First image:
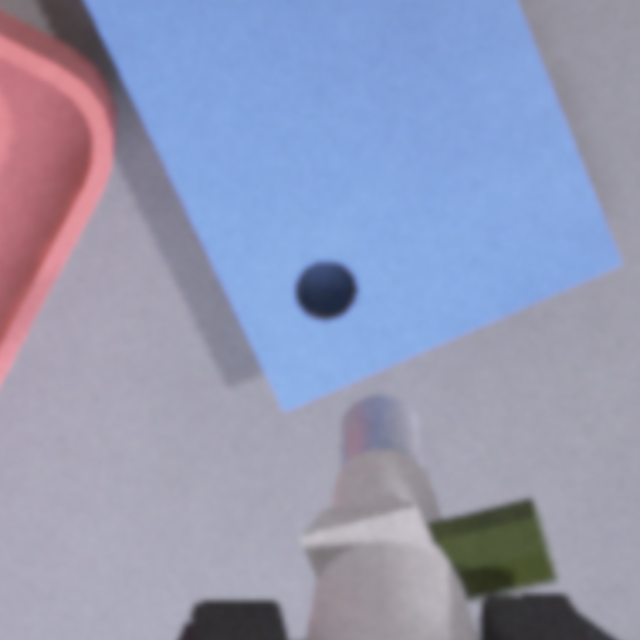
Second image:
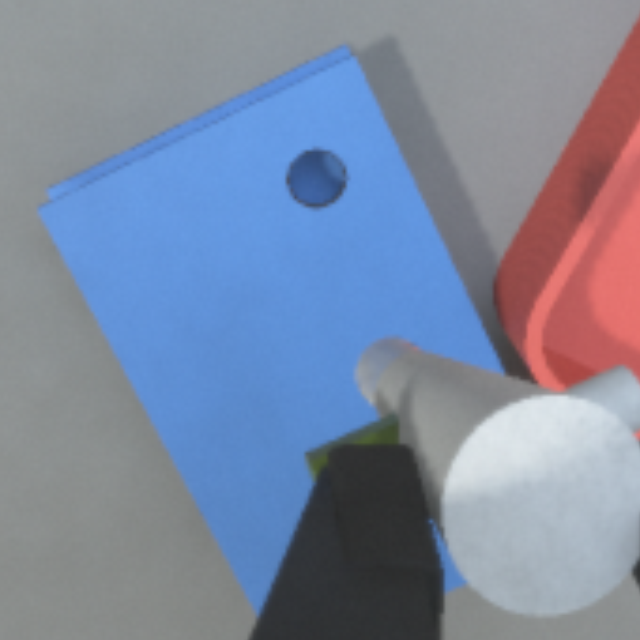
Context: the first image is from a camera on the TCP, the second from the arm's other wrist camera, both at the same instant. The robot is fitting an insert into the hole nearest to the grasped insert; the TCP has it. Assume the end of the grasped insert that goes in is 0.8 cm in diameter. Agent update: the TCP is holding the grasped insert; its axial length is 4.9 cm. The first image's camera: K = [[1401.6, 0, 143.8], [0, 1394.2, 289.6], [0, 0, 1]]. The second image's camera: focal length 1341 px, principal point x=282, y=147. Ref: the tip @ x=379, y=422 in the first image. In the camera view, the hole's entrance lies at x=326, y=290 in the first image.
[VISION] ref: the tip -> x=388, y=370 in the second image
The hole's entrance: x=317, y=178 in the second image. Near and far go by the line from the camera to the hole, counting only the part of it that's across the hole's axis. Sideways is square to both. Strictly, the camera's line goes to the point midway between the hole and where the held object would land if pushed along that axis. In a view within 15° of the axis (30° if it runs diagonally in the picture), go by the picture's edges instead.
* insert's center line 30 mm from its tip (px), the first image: x=388, y=605
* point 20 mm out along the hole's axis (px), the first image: x=343, y=332
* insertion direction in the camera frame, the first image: [0.01, -0.28, 0.96]
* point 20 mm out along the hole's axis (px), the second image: x=327, y=210
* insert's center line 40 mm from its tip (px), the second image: x=509, y=472
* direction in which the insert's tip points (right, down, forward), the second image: [-0.17, -0.04, 0.99]
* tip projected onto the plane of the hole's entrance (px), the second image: x=333, y=215
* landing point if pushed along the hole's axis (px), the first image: x=310, y=252

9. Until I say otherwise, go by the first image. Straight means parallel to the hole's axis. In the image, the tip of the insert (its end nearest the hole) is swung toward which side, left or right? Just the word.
right

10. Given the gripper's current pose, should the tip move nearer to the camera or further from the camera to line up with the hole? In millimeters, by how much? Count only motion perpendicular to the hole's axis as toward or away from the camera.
further, 7 mm

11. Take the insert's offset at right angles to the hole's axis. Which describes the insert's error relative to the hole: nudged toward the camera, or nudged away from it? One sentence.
It's nudged toward the camera.

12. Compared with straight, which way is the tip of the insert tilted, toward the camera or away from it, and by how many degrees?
Toward the camera, 6°

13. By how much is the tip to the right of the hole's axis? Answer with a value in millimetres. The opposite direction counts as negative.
0

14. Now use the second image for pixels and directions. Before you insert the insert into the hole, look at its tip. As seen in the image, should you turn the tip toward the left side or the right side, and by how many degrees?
The right side, 7 degrees

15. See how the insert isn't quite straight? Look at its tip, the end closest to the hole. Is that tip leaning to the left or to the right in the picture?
Left
